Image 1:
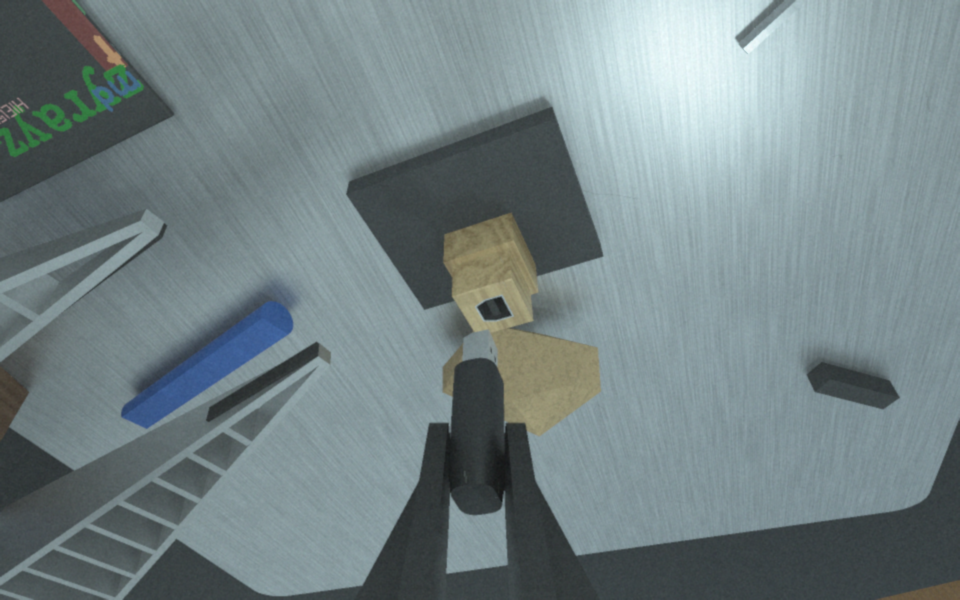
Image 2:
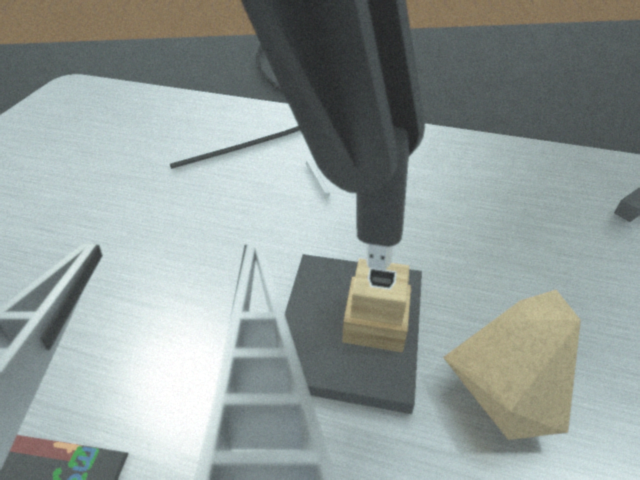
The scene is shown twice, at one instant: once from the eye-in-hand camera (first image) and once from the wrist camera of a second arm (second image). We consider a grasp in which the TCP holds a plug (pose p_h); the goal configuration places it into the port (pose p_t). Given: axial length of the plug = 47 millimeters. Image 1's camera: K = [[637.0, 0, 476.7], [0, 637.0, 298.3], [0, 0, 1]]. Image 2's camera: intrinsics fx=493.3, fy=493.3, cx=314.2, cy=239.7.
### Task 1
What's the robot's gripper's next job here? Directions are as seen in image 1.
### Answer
Swing the plug's tail end 3 deg further from the camera, pivoting on its leading end. Twist it 4 deg anticlockwise, as seen from its tail end. Shift the plug 0.40 cm to the right. Then guide it straight in.
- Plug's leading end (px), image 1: (479, 341)
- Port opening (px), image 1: (493, 309)
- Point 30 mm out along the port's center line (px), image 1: (497, 397)
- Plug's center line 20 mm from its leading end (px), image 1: (478, 400)
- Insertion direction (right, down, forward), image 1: [-0.01, -0.71, 0.70]
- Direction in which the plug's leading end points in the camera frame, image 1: [0.02, -0.67, 0.74]
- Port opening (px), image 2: (381, 278)
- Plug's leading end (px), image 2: (378, 261)
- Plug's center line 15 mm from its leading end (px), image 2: (379, 226)
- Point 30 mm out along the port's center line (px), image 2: (391, 212)
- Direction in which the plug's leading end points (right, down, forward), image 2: [0.06, 0.73, 0.68]
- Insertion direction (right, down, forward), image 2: [0.00, 0.72, 0.69]
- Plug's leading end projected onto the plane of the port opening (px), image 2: (375, 285)
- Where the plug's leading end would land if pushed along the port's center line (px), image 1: (479, 309)
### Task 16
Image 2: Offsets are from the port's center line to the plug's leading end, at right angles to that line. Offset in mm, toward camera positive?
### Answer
3.6 mm
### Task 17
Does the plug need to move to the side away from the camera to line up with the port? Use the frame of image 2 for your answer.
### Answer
Yes
